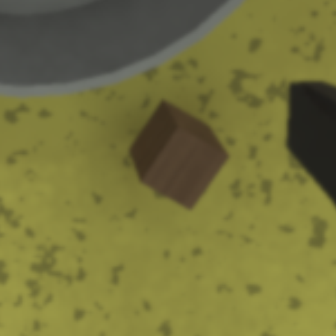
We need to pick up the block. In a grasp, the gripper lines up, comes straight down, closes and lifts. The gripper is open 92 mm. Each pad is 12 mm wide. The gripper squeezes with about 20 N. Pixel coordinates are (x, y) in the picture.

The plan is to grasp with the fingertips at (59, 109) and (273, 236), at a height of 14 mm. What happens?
It's held firmly, and lifts cleanly.
